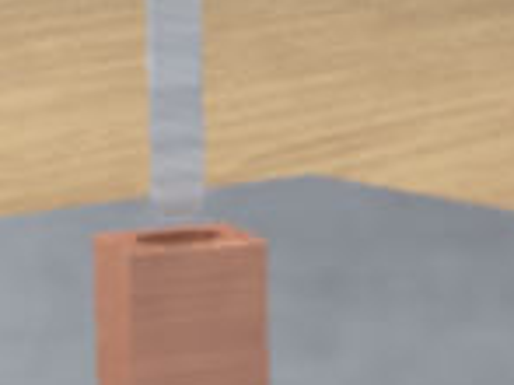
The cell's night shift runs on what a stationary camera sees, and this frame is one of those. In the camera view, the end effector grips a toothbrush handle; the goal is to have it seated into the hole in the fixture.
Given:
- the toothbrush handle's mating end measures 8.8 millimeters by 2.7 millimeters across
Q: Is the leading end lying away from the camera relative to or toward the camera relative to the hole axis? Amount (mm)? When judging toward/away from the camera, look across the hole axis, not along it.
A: Can't tell exactly from this view: somewhere between 3.0 mm toward and 10.0 mm away. I'd look again from closer, or from another side.
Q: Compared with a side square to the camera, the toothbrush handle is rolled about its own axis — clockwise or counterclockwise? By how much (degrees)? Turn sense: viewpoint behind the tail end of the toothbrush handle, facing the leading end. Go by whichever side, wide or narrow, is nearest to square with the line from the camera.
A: Hard to tell from this view: probably between 2 degrees counterclockwise and 31 degrees counterclockwise. I'd look again from closer, or from another side.
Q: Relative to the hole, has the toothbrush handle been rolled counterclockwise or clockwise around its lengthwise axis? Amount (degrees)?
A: Unclear from this view: probably between 17 degrees clockwise and 13 degrees counterclockwise. A closer look or another angle would help.
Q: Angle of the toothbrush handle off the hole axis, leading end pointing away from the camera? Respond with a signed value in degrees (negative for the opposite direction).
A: 0
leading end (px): (178, 219)
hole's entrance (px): (179, 236)
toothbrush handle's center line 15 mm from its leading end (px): (176, 122)
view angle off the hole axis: 79 degrees
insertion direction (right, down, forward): [0.03, 0.97, 0.24]
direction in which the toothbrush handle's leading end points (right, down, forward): [0.03, 0.97, 0.24]
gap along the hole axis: 2.8 mm
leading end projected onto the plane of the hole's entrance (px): (179, 236)
